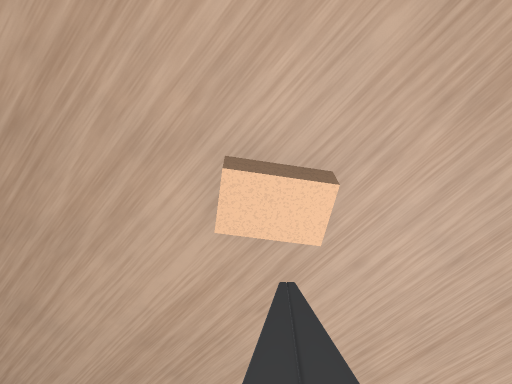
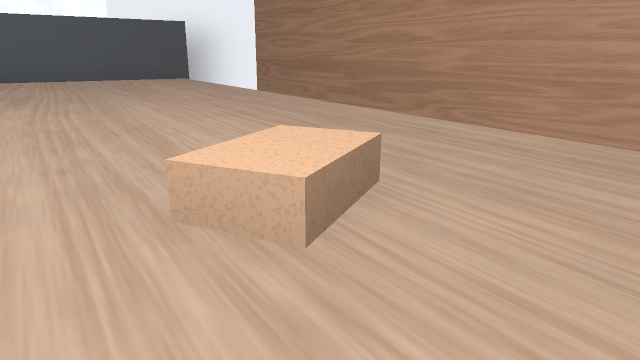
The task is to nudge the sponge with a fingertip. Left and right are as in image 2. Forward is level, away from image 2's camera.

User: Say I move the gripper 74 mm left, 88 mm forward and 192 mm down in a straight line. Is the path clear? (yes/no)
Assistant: yes
